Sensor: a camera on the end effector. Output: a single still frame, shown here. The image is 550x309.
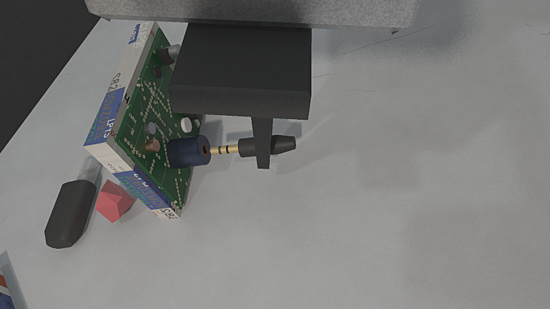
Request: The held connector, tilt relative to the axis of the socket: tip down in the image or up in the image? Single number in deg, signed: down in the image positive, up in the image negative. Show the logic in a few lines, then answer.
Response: Tip at (211, 151)
30 mm back along its center line: (277, 144)
If it were straight, that would be at (277, 140)
The difference has a component of 3.6 px down in the image
At about 2.44 px/mm, that's 3.6 / 2.44 = 1.5 mm
Its tail end leans asin(1.5 / 30) = 3° that way, so its tip points up in the image
=> -3
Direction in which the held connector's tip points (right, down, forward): [-0.95, 0.08, 0.30]
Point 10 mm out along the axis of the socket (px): (225, 146)
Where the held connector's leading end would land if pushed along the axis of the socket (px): (204, 152)
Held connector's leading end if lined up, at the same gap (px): (211, 148)
